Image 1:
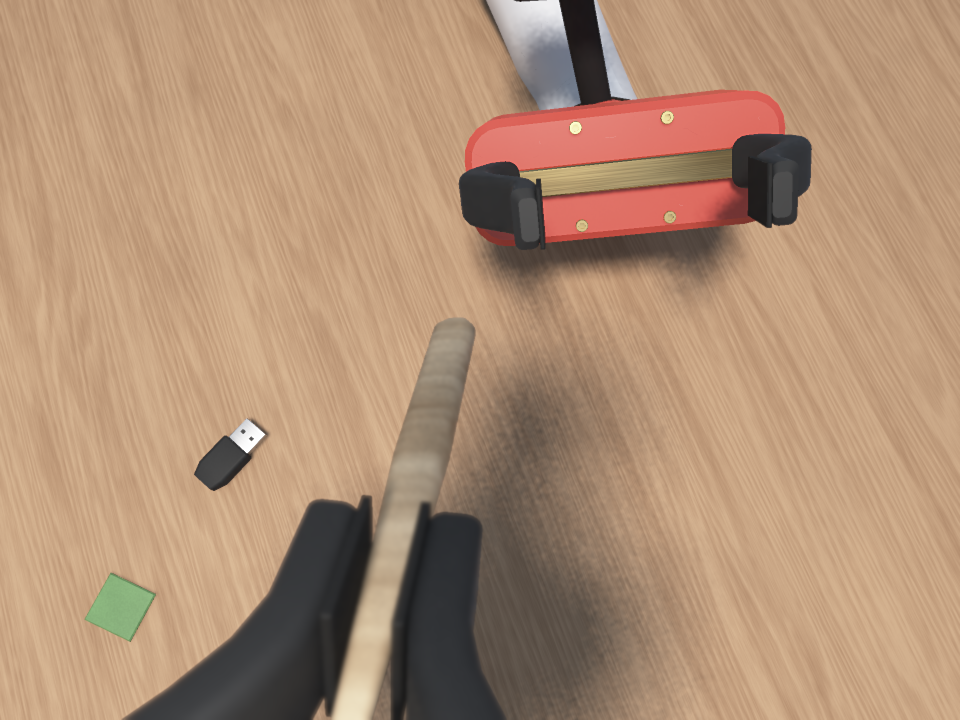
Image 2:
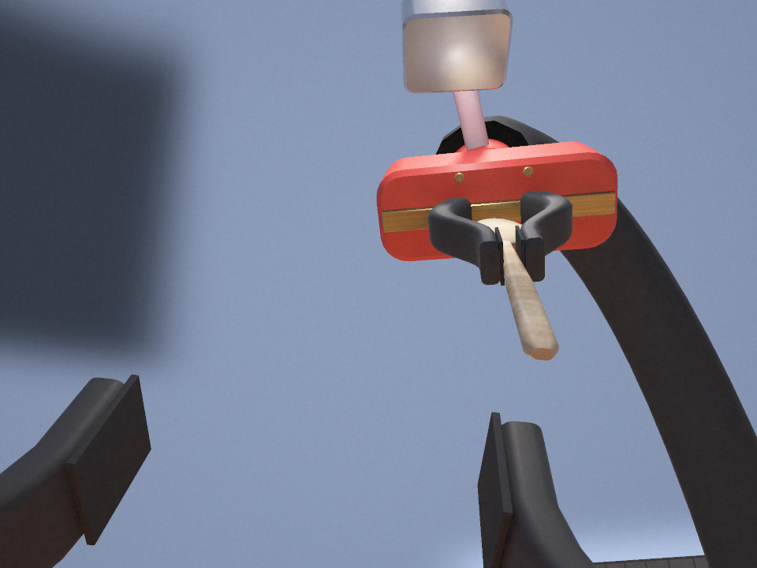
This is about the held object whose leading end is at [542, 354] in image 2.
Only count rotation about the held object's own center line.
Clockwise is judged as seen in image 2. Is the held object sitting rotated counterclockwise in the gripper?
no

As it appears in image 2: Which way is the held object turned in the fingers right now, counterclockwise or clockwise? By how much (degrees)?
9.2° clockwise

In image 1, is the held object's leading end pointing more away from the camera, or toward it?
away
